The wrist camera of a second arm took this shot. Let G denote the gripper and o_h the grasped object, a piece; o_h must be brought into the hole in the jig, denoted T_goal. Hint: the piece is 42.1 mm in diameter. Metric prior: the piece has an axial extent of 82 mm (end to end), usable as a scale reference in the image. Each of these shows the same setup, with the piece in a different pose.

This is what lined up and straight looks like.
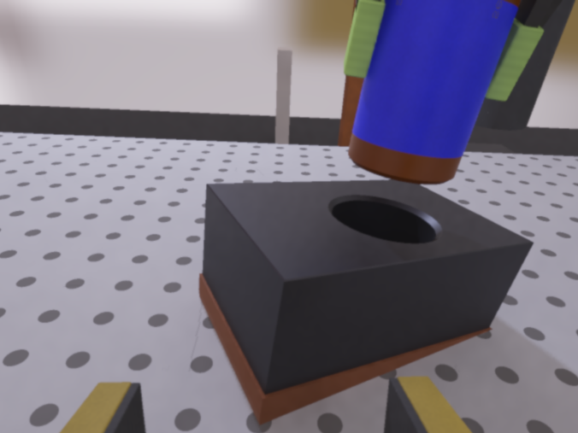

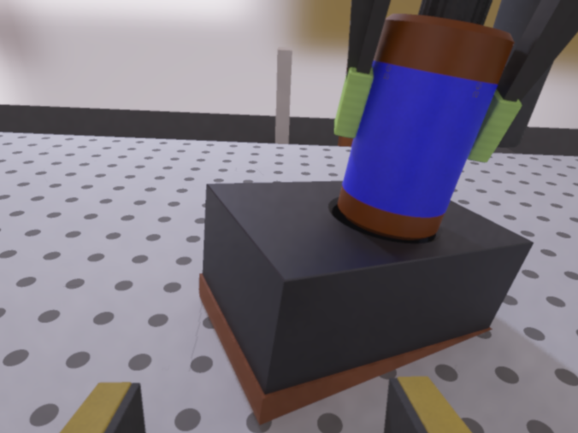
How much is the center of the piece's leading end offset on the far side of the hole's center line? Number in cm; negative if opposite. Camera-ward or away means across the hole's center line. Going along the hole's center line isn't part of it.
-0.3
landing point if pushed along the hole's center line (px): (385, 219)
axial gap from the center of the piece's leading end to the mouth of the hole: 0.1 cm

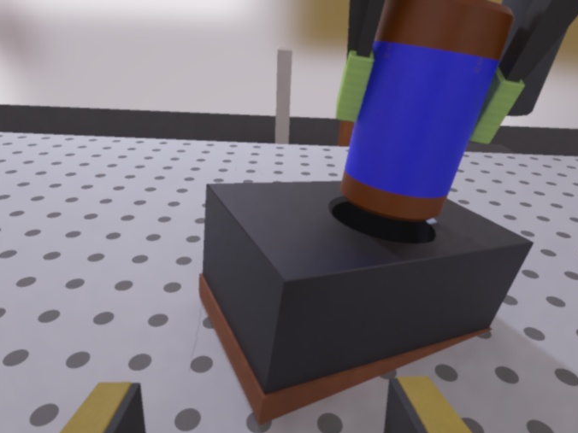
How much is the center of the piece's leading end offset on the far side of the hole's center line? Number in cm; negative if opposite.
0.0
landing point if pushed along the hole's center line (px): (384, 216)
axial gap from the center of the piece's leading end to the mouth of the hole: 0.7 cm

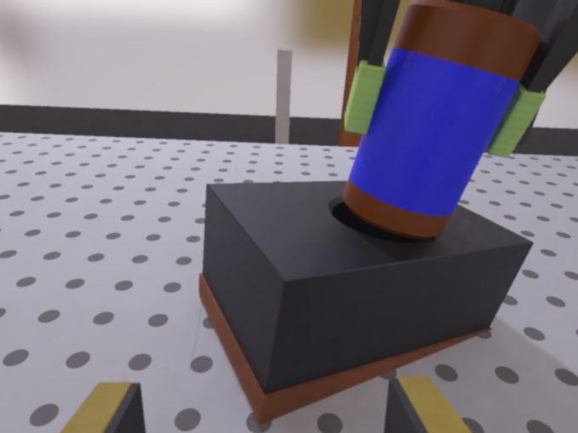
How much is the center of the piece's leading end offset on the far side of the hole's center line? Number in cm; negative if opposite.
-0.6
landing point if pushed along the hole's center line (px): (388, 223)
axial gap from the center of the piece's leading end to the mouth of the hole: 0.4 cm

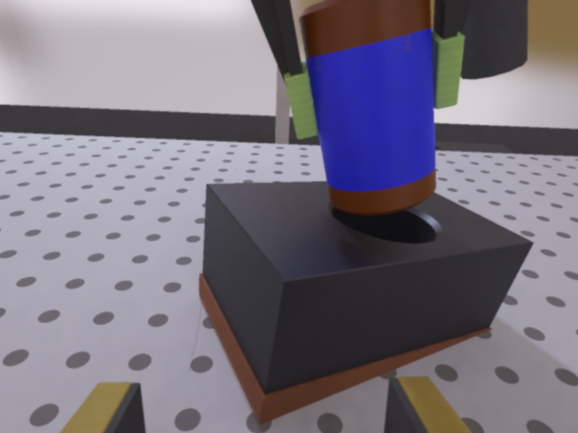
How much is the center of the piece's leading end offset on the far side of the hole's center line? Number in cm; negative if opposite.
-0.2
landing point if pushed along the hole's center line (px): (375, 216)
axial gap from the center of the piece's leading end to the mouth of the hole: 0.9 cm

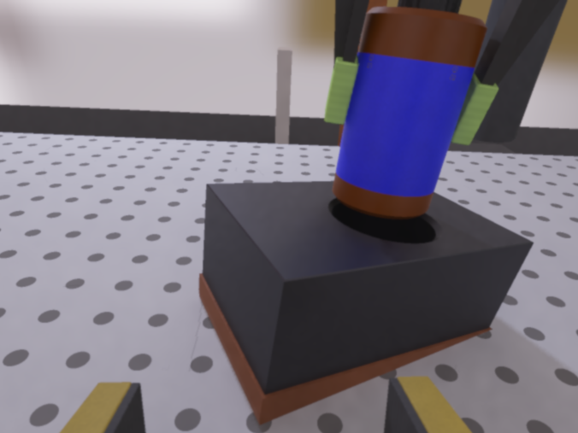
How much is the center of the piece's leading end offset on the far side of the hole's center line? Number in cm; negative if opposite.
0.8
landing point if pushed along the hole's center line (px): (376, 208)
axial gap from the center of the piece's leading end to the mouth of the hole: 0.3 cm

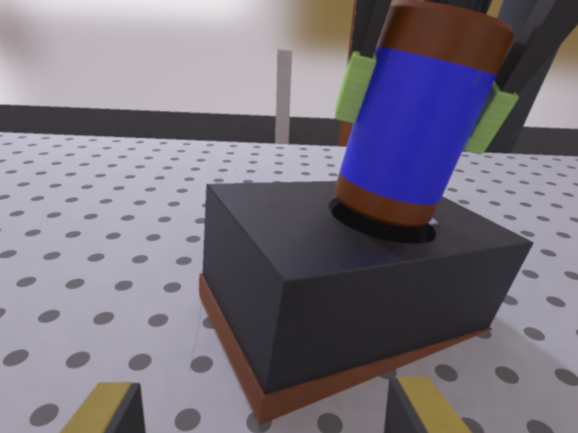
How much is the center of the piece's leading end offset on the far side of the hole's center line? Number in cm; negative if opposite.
0.0
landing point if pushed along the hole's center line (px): (378, 214)
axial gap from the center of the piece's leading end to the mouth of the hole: 0.4 cm

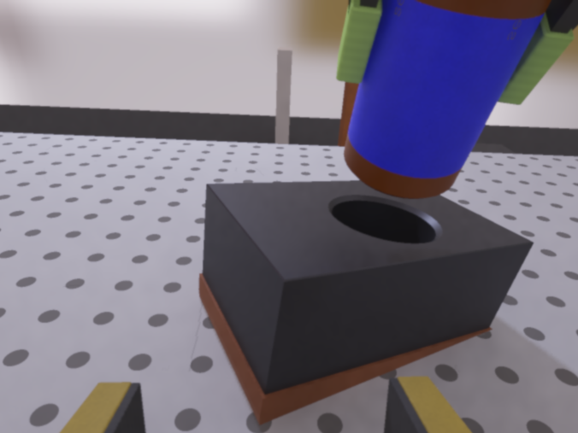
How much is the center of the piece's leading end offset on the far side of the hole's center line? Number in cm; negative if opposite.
-0.8
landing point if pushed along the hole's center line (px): (380, 222)
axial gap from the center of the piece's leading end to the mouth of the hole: 2.4 cm
